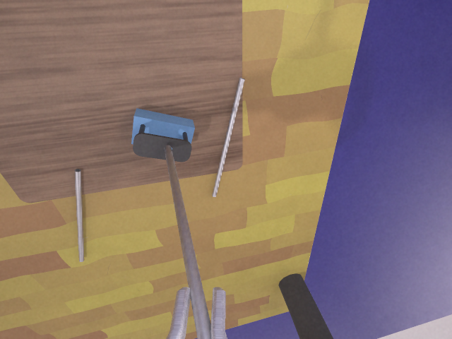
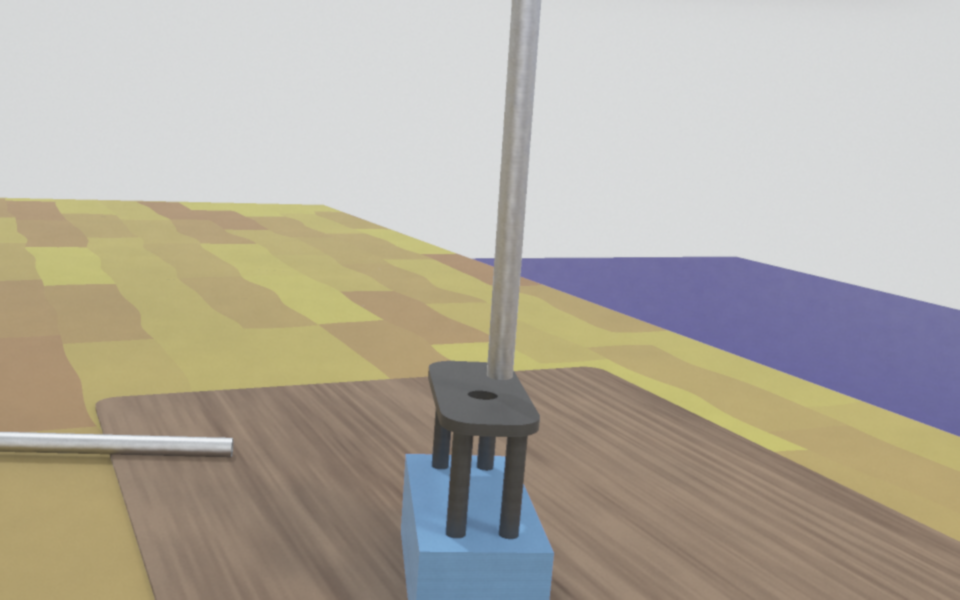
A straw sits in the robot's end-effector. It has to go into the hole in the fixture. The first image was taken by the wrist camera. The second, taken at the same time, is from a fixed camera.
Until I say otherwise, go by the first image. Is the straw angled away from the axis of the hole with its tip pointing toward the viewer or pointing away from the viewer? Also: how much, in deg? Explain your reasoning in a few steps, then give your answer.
If it were straight, the straw would be seen about 28° from end-on
It's seen about 30° from end-on
Its back end leans 30 - 28 = 2° away from the viewer, so its tip points toward the viewer
Final answer: toward, 2°

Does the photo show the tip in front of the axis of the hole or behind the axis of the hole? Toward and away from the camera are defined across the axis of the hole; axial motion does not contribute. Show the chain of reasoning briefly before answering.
The first image: tip at (167, 148), hole at (168, 149)
The second image: tip at (499, 375), hole at (482, 395)
Let g be the gap along the axis, d the offset away from the first image's camera, and s the offset to the right in the first image
s ≈ -0.4 mm
In the first image it looks -1.4 mm out along the axis: 0.47 g + 0.88 d = -1.4
In the second image it looks 5.4 mm out along the axis: 0.96 g - 0.09 d - 0.28 s = 5.4
Solving: g = 5.1 mm, d = -4.3 mm
Final answer: in front

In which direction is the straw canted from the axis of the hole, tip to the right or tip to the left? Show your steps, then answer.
Tip at (167, 148)
50 mm back along its center line: (174, 180)
If it were straight, that would be at (168, 178)
The difference has a component of 6.0 px to the right
At about 1.32 px/mm, that's 6.0 / 1.32 = 4.5 mm
Its back end leans asin(4.5 / 50) = 5° that way, so its tip points to the left
Final answer: left
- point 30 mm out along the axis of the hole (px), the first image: (168, 165)
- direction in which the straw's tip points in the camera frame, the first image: [-0.30, -0.58, 0.76]
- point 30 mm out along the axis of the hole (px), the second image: (492, 279)
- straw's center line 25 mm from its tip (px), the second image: (506, 280)
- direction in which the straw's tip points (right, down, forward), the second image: [-0.06, 0.95, 0.30]
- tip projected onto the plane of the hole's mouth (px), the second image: (498, 394)
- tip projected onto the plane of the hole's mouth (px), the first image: (167, 145)

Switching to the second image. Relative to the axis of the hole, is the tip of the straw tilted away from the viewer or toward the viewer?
away

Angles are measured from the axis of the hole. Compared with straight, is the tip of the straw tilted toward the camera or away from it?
The tip is tilted 6° away from the camera.
